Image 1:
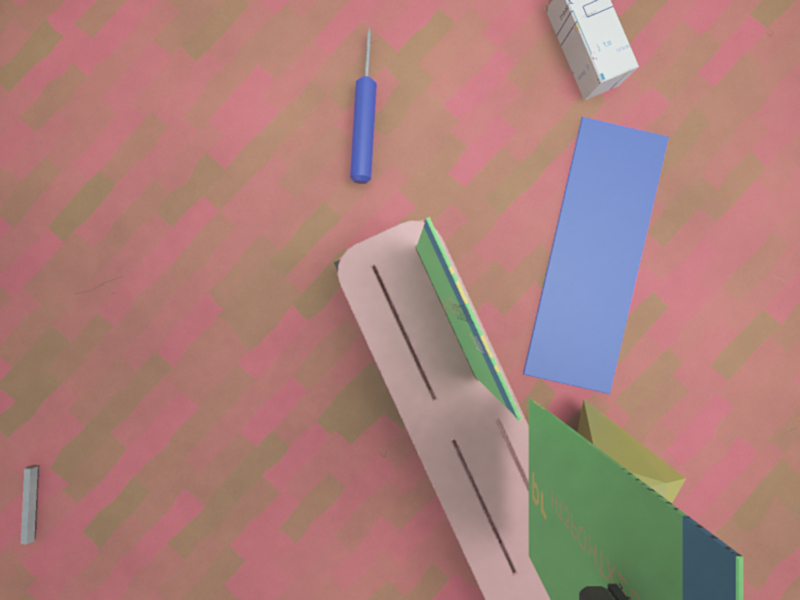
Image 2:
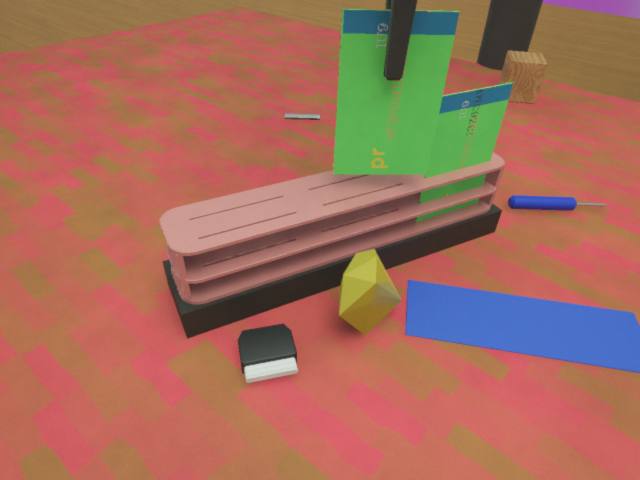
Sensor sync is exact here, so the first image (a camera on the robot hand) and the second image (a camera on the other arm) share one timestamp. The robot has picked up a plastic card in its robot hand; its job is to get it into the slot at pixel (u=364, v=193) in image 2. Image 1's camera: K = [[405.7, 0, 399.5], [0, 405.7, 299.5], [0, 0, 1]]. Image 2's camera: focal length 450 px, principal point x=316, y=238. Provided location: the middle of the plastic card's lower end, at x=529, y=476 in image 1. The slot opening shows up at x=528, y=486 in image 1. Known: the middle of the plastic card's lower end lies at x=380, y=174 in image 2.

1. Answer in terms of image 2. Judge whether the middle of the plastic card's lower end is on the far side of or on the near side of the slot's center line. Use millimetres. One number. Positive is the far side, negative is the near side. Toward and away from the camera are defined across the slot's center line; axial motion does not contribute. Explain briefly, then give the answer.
Image 2: tip at x=380, y=174, slot at x=364, y=193
Image 1: tip at x=529, y=476, slot at x=528, y=486
Let g be the gap along the axis, d the offset away from image 2's camera, and s the offset to the right in image 2
s ≈ 7.8 mm
In image 2 it looks 11.9 mm out along the axis: 0.84 g + 0.54 d - 0.01 s = 11.9
In image 1 it looks -2.2 mm out along the axis: 0.49 g - 0.63 d - 0.61 s = -2.2
Solving: g = 11.2 mm, d = 4.7 mm
So: 4.7
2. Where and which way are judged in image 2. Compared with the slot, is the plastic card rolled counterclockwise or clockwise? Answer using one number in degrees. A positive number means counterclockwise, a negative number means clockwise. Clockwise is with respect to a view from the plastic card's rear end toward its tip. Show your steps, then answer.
Across its tip, its midline runs from x=335, y=174 to x=423, y=174
Matched to the slot, that would run from x=341, y=183 to x=416, y=165
So it's rolled about 25° clockwise
So: -25
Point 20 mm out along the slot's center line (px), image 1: x=548, y=515
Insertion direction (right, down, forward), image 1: [0.00, 0.00, 1.00]
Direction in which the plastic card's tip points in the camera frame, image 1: [0.00, 0.00, 1.00]
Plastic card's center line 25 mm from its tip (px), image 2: x=385, y=133
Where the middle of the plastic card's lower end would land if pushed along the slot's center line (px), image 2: x=377, y=190
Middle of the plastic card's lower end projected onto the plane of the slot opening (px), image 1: x=519, y=463
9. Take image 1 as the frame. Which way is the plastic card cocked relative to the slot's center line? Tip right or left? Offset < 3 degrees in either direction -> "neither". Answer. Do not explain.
neither
